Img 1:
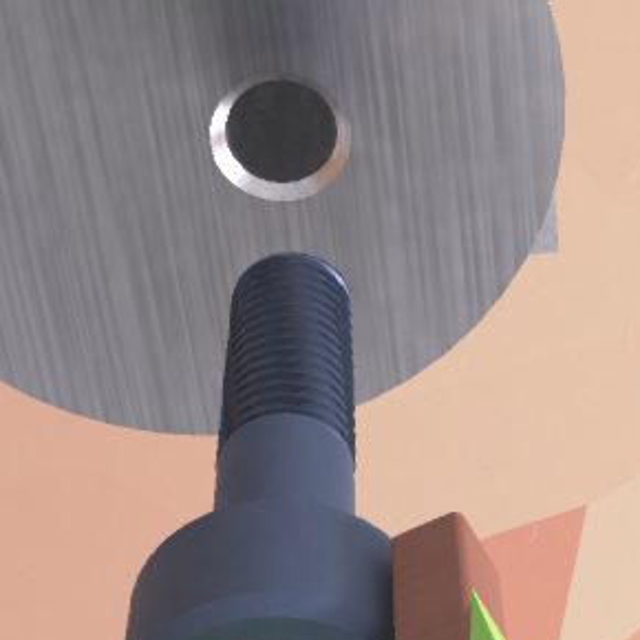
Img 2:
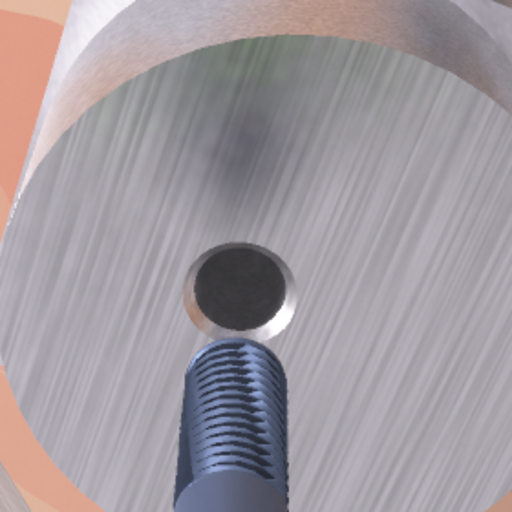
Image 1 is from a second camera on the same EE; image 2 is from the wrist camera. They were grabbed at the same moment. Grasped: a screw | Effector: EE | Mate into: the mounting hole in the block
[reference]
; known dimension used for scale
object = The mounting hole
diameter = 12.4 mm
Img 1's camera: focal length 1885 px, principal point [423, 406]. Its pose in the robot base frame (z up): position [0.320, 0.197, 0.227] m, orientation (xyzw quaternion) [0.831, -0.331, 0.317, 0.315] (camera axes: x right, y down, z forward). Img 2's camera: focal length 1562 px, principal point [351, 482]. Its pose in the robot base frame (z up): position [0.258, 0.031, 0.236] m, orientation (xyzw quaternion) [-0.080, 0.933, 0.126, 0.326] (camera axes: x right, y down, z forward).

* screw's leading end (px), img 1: [291, 302]
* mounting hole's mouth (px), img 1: [280, 138]
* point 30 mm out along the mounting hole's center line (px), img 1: [274, 272]
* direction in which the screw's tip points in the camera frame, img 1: [-0.04, -0.55, 0.84]
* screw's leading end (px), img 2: [236, 379]
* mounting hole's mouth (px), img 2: [239, 294]
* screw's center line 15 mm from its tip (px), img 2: [233, 448]
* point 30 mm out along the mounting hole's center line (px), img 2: [235, 408]
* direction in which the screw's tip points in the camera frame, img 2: [-0.04, -0.55, 0.83]
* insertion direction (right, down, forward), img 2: [-0.04, -0.55, 0.84]
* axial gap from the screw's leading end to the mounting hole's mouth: 30 mm
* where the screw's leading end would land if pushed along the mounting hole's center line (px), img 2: [240, 268]
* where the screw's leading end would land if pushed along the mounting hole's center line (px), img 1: [296, 166]
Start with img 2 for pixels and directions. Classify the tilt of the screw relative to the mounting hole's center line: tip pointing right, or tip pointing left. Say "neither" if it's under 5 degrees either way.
neither
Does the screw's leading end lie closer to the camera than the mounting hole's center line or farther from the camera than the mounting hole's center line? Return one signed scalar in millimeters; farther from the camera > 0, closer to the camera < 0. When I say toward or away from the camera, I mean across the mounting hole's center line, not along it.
-4
